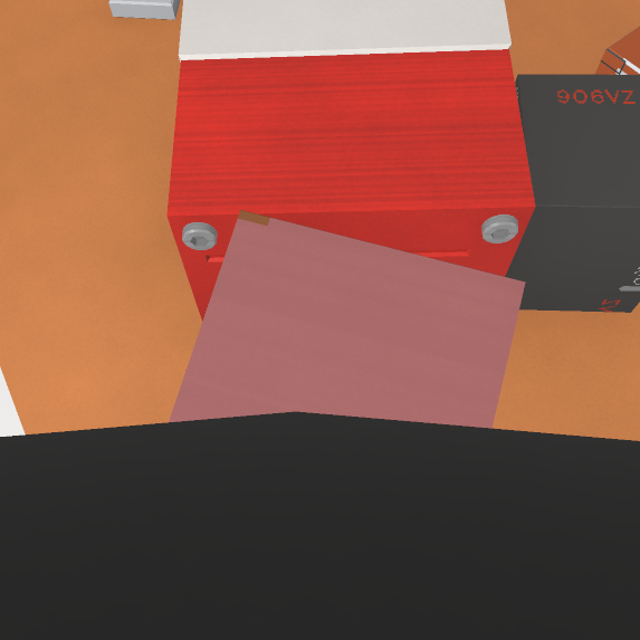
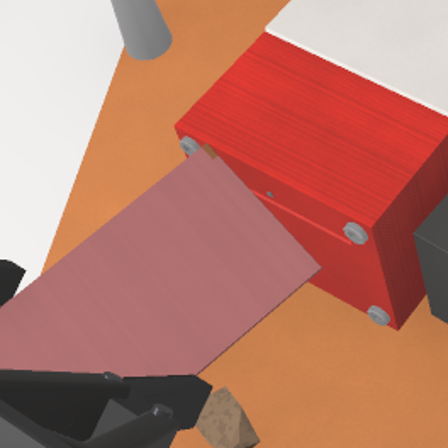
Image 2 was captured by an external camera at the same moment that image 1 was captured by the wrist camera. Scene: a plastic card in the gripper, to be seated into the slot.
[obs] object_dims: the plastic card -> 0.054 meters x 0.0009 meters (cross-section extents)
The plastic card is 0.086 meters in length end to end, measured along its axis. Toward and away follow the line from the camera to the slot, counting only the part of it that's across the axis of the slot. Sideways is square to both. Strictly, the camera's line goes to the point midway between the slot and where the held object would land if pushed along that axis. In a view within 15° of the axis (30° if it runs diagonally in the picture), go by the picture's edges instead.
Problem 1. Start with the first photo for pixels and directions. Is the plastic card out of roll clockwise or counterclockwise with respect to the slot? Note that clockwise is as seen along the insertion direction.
Clockwise
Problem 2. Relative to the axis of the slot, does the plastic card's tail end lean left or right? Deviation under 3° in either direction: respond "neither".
Left
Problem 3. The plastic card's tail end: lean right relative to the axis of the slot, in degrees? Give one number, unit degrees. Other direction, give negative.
-17
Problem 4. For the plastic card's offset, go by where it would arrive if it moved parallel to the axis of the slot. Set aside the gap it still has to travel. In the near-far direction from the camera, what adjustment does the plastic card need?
Move it farther from the camera.
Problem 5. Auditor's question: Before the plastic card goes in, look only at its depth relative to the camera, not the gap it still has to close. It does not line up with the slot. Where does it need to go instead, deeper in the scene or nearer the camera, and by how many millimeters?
Deeper in the scene, 15.0 mm
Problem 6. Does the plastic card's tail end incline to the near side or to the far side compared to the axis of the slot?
Far side
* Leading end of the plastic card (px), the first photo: (380, 245)
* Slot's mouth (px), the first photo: (337, 255)
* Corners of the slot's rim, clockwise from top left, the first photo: (213, 256), (462, 250), (461, 254), (214, 260)
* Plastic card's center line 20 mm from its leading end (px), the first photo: (352, 345)
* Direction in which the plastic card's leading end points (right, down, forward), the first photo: [0.28, -0.94, 0.22]
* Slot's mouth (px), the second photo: (273, 202)
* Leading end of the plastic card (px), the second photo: (262, 203)
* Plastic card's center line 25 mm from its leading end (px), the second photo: (189, 264)
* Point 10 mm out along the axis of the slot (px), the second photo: (251, 227)
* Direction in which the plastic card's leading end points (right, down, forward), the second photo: [0.74, -0.62, 0.28]
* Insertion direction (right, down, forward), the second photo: [0.53, -0.66, 0.53]
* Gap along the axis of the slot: 8.9 mm
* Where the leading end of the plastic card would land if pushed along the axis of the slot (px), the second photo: (283, 180)
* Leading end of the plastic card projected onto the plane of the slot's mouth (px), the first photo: (378, 206)
